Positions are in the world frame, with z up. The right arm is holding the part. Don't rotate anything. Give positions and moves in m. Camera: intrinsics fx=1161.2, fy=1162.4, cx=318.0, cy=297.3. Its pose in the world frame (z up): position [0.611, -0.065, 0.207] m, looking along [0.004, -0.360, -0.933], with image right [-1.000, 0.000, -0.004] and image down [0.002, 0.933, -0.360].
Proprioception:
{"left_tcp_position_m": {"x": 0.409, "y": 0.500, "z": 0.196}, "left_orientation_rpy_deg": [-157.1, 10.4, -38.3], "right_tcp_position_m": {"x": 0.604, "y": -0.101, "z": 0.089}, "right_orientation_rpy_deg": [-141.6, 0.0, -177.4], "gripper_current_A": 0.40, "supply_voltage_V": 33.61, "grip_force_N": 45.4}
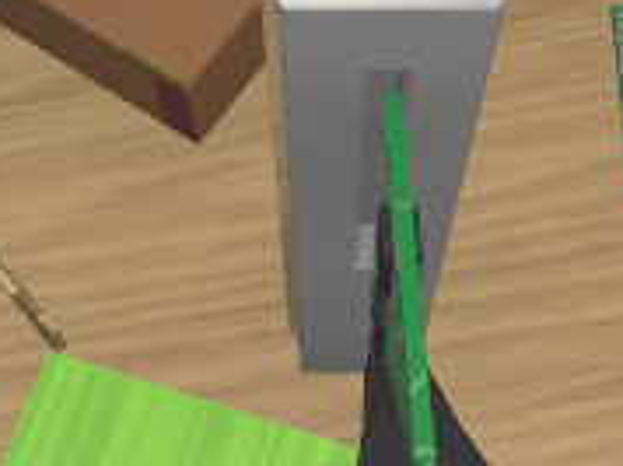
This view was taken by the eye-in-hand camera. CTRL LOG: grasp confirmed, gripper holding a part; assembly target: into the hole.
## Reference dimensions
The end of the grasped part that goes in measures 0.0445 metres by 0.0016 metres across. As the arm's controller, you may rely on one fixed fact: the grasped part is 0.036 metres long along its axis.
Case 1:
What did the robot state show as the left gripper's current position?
{"x": 0.409, "y": 0.500, "z": 0.196}

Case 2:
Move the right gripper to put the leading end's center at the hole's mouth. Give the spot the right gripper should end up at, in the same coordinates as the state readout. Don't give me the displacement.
{"x": 0.605, "y": -0.104, "z": 0.089}

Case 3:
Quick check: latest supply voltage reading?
33.61 V
